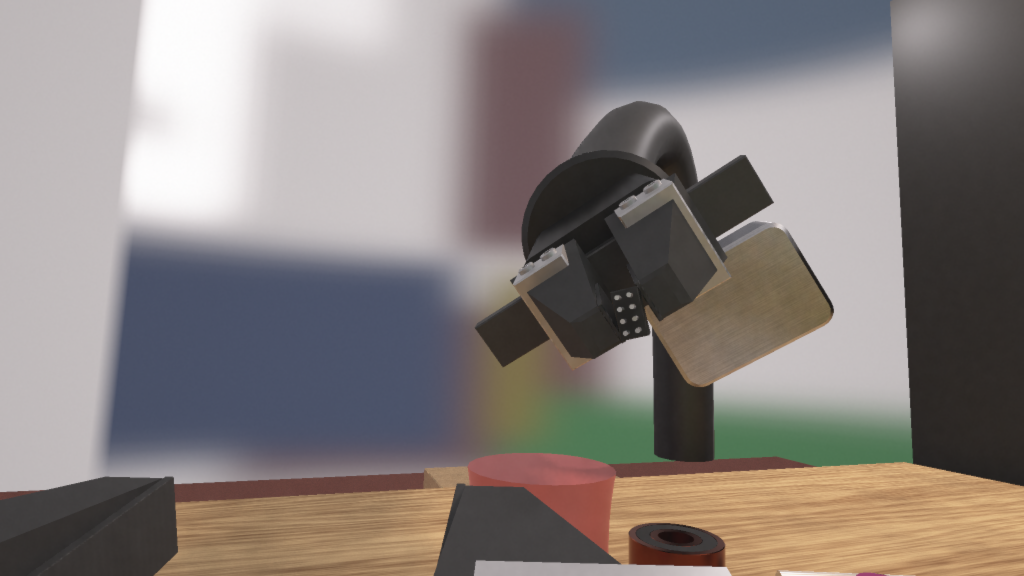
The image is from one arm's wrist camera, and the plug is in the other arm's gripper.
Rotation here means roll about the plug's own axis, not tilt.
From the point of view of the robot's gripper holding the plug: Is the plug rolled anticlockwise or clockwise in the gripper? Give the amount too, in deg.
anticlockwise, 18 degrees
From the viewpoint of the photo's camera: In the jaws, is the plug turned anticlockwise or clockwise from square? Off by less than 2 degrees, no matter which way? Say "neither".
clockwise
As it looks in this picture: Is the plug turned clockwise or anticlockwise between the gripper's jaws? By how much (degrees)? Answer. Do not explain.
clockwise, 18 degrees
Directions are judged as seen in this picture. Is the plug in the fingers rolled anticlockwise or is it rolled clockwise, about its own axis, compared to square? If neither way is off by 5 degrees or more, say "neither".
clockwise
